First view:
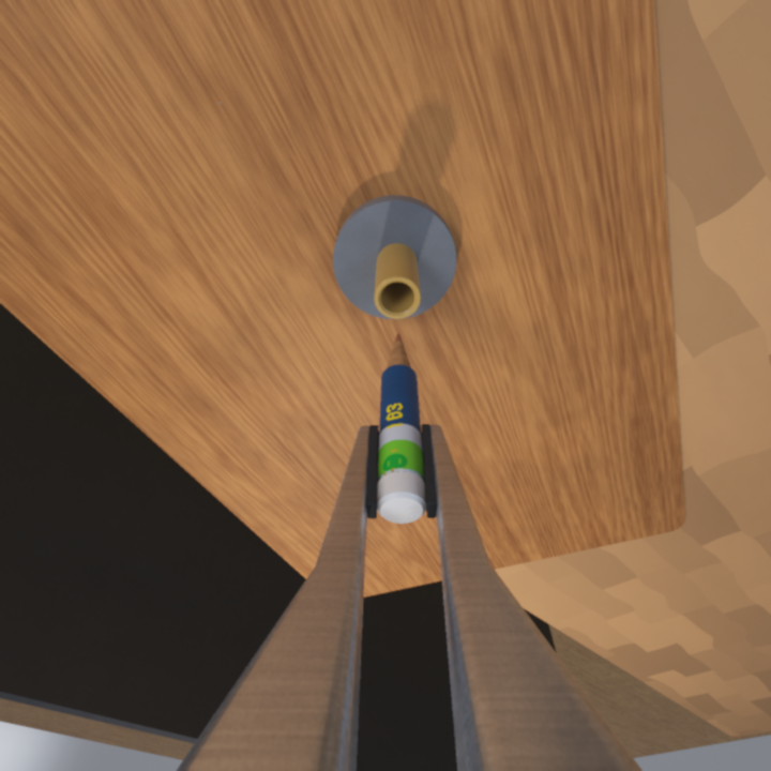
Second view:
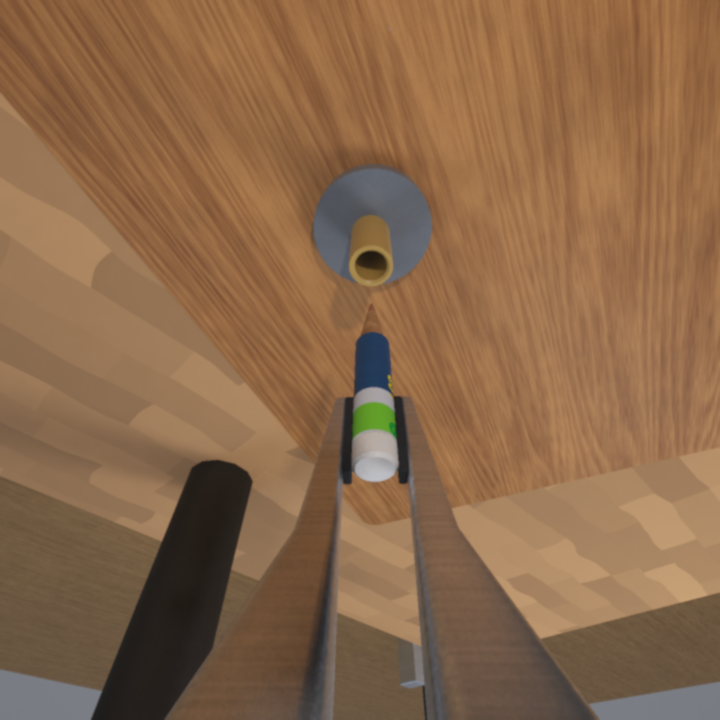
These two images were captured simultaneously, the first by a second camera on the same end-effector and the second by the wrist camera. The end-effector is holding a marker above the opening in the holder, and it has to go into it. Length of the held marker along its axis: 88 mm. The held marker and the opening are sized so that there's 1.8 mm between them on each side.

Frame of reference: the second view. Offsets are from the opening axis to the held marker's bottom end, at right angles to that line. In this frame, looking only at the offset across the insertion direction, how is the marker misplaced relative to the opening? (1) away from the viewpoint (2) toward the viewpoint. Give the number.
1
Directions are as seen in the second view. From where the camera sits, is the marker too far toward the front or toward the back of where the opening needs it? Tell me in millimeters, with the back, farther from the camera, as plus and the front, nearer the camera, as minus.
+1 mm
